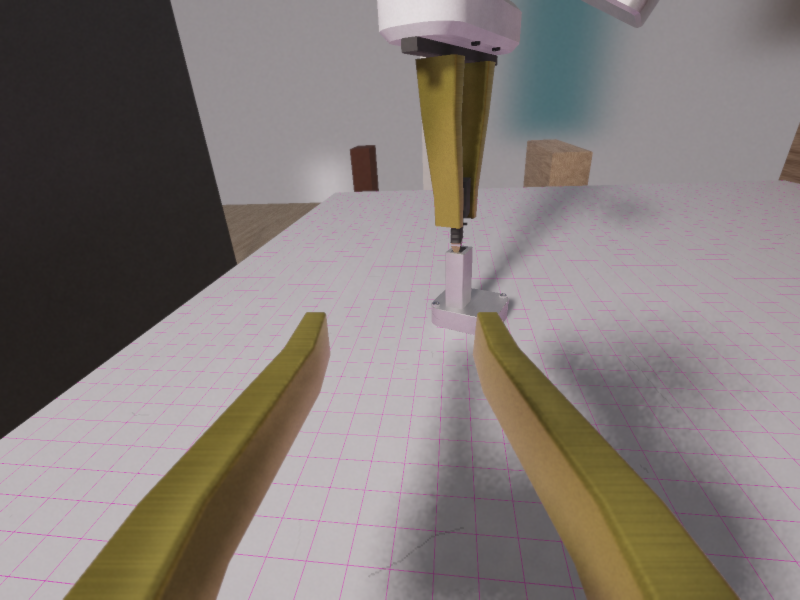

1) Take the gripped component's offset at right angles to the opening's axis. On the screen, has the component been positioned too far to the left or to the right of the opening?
It has been positioned too far to the left.

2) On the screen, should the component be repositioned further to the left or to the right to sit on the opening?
It should be repositioned further to the right.

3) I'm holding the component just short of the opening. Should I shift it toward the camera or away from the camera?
I should shift it away from the camera.

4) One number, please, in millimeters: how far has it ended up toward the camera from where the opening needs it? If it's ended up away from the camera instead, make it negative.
+4.0 mm
